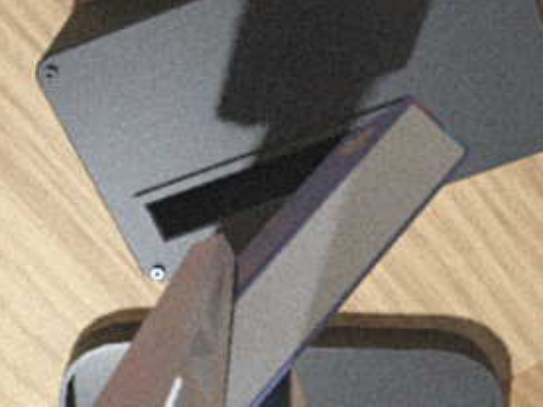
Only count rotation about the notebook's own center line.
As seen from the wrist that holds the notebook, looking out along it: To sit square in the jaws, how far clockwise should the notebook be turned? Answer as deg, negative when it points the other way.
20
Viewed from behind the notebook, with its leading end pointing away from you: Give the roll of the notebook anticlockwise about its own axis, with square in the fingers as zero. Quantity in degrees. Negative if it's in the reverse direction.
20
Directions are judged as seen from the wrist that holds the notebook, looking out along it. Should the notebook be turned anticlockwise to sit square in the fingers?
No
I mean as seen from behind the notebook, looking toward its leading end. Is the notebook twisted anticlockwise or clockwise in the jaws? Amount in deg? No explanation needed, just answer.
20° anticlockwise
